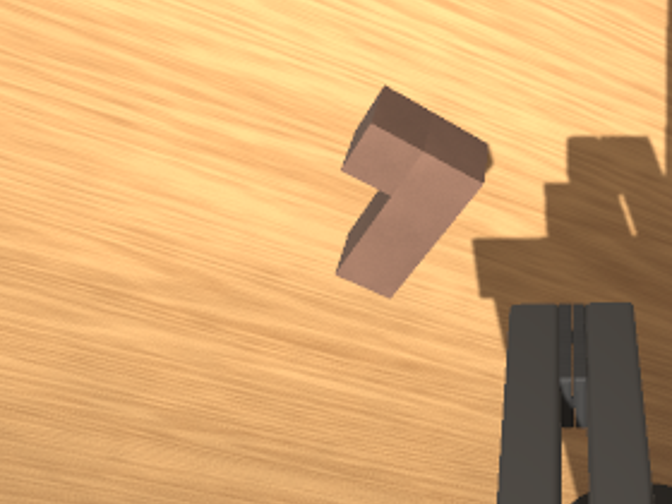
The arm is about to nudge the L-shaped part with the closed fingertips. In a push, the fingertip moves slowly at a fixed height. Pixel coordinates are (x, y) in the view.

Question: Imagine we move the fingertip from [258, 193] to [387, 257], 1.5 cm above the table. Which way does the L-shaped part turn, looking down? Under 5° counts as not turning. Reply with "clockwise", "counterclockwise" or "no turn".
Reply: counterclockwise
